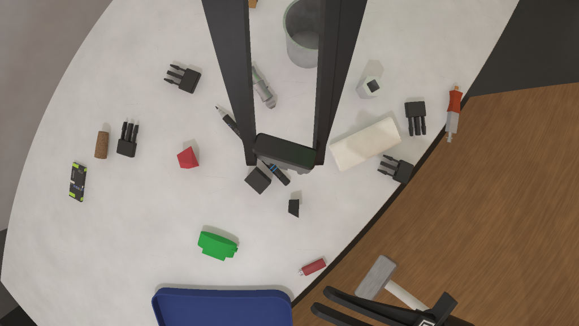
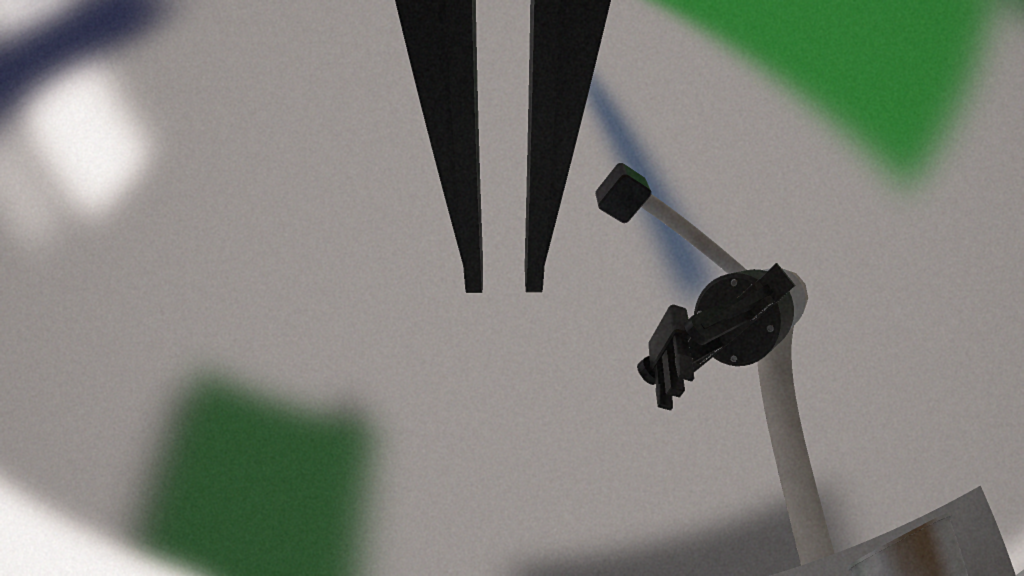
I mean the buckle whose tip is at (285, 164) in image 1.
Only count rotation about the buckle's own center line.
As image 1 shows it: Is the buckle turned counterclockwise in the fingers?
No
